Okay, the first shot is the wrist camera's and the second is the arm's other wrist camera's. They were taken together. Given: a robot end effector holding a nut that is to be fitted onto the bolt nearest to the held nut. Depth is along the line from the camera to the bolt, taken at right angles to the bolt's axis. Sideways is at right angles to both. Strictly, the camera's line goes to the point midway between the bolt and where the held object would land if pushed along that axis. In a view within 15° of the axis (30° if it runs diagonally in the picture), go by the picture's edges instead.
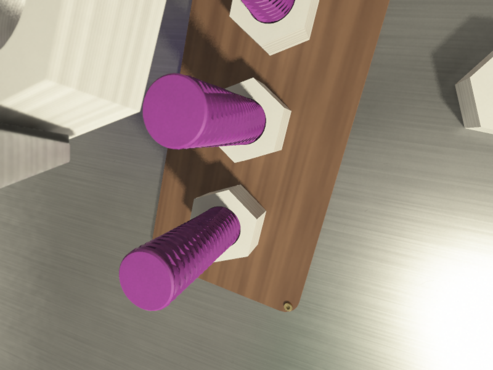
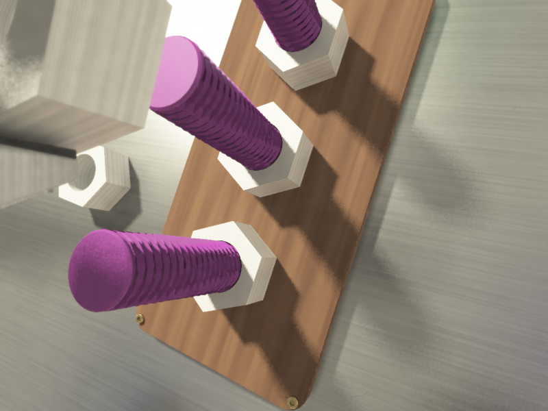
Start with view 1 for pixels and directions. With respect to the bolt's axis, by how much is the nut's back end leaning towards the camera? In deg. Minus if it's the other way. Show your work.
Leading end at [83, 44]
10 mm back along its center line: [39, 21]
If it were straight, that would be at [40, 29]
The difference has a component of 2.5 px farther from the camera
At about 4.02 px/mm, that's 2.5 / 4.02 = 0.6 mm
Its back end leans asin(0.6 / 10) = 3° that way, so its leading end points closer to the camera
Answer: -3

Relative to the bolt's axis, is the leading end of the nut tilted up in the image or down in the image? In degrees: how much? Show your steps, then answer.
Leading end at [83, 44]
10 mm back along its center line: [39, 21]
If it were straight, that would be at [40, 29]
The difference has a component of 7.7 px up in the image
At about 5.63 px/mm, that's 7.7 / 5.63 = 1.4 mm
Its back end leans asin(1.4 / 10) = 8° that way, so its leading end points down in the image
Answer: 8° down

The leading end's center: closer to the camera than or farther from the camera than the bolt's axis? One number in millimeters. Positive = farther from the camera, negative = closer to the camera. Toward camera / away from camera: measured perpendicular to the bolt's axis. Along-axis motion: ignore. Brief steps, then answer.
View 1: leading end at [83, 44], bolt at [172, 111]
View 2: leading end at [83, 54], bolt at [165, 71]
Let g be the gap along the axis, d the offset away from view 1's camera, and s the offset downward in view 1
s ≈ -11.0 mm
In view 1 it looks 20.2 mm out along the axis: 0.52 g + 0.85 d + 0.09 s = 20.2
In view 2 it looks 13.8 mm out along the axis: 0.74 g - 0.63 d + 0.24 s = 13.8
Solving: g = 28.6 mm, d = 7.5 mm
Answer: 7.5
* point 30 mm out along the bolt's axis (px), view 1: [98, 101]
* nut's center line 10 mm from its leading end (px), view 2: [33, 29]
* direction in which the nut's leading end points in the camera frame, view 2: [0.33, 0.00, 0.94]
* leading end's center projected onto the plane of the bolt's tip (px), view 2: [172, 111]
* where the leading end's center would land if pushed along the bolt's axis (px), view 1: [158, 70]
